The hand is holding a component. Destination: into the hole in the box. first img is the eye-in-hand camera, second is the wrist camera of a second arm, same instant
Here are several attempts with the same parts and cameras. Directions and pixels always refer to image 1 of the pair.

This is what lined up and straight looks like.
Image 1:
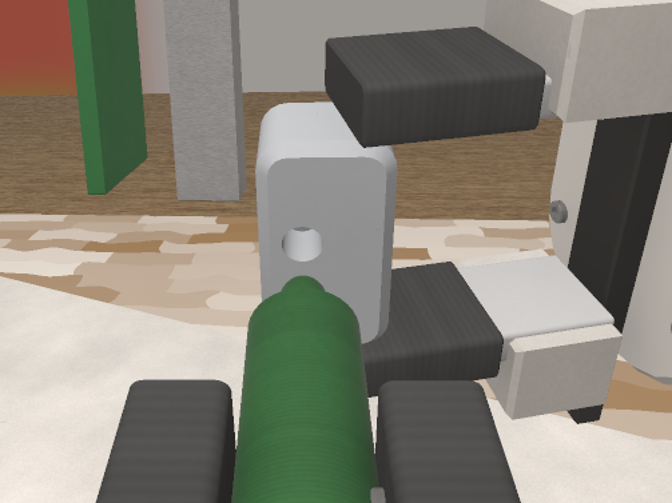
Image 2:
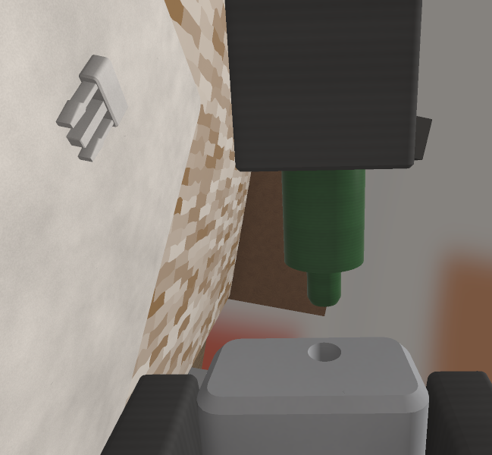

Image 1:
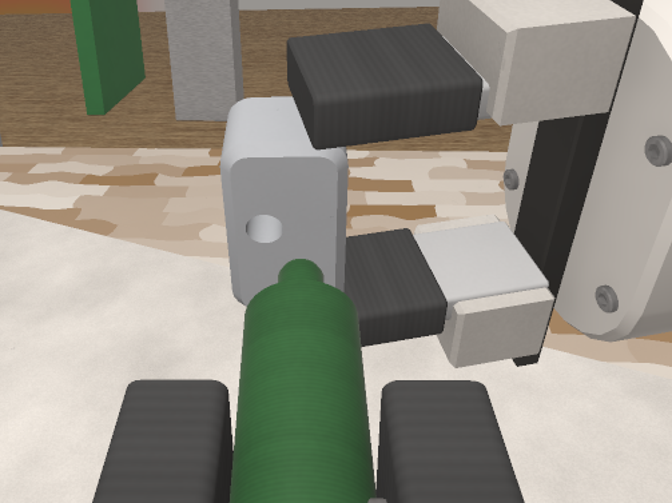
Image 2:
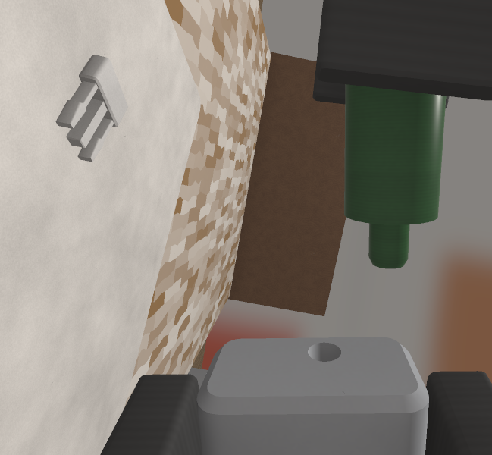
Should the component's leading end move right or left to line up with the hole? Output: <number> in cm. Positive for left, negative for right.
0.58
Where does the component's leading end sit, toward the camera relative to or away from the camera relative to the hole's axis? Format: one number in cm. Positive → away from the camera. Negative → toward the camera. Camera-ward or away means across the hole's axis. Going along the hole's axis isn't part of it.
-1.06

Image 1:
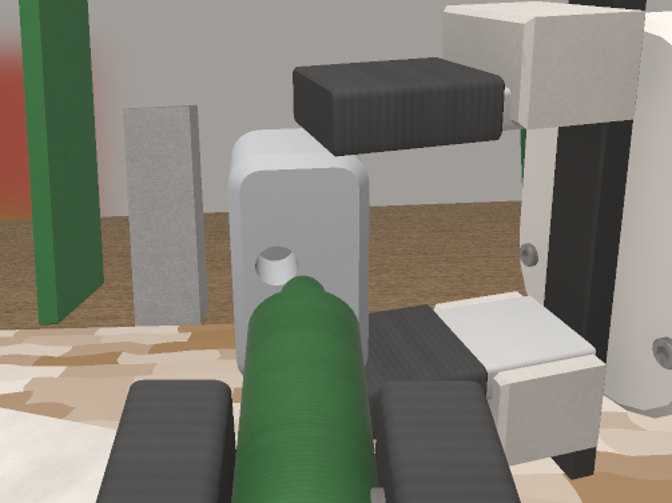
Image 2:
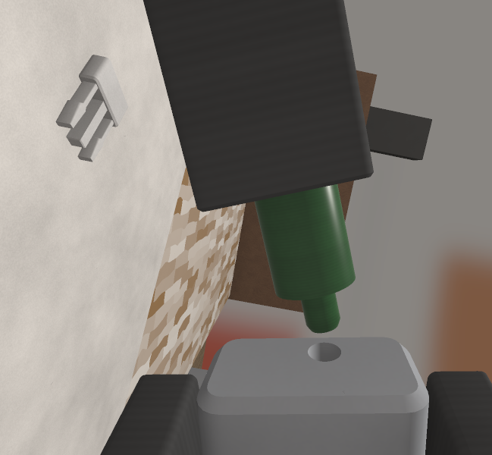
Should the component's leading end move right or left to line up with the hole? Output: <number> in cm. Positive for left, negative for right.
0.34
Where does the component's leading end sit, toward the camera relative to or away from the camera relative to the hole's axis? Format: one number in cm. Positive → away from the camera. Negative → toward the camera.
0.04

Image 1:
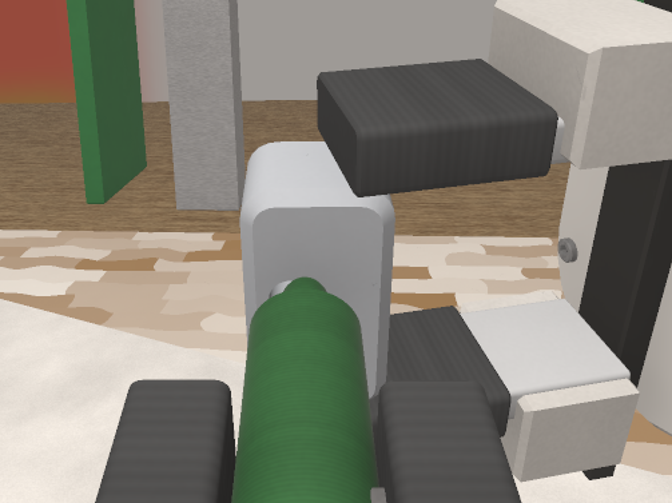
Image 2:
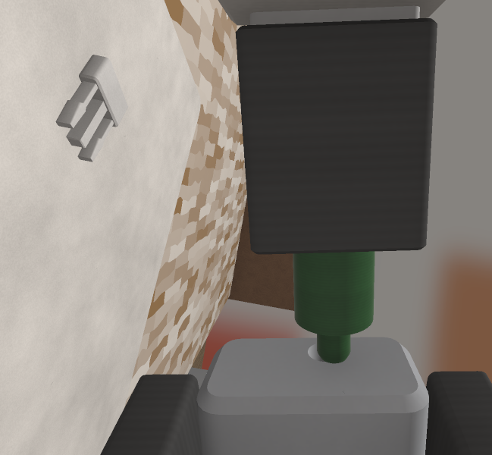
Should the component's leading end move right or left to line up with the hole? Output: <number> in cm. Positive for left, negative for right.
0.19
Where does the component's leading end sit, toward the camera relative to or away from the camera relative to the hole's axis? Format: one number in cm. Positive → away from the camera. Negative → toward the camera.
-0.17
